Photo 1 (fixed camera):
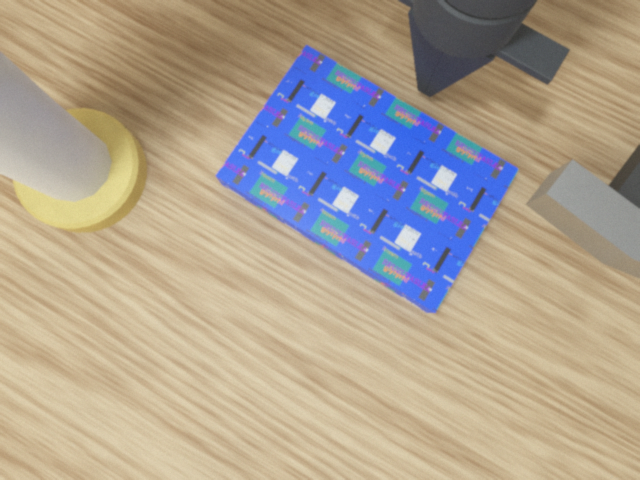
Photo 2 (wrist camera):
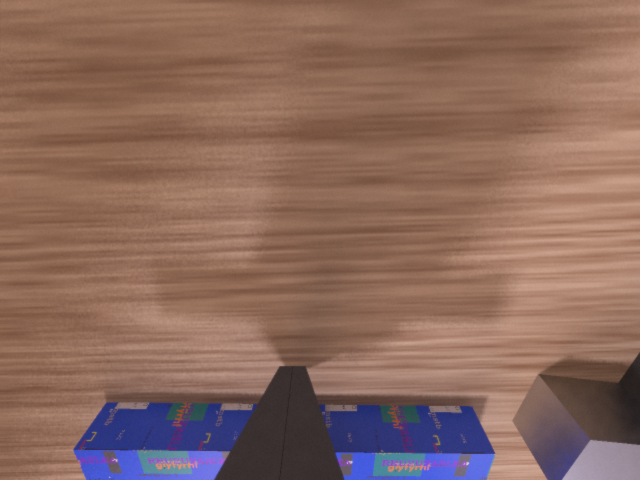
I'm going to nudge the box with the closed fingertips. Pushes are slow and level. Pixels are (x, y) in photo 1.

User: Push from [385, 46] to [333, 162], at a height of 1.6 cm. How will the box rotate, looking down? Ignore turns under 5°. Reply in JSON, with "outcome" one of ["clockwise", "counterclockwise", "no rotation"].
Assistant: {"outcome": "counterclockwise"}
